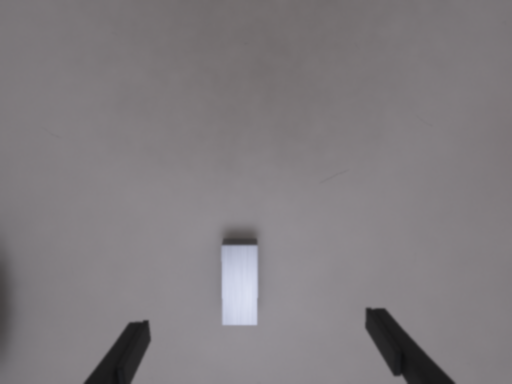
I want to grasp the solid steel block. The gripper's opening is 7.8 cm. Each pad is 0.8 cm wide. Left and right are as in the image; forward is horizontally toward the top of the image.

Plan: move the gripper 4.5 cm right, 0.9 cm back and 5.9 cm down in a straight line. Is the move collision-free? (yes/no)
yes
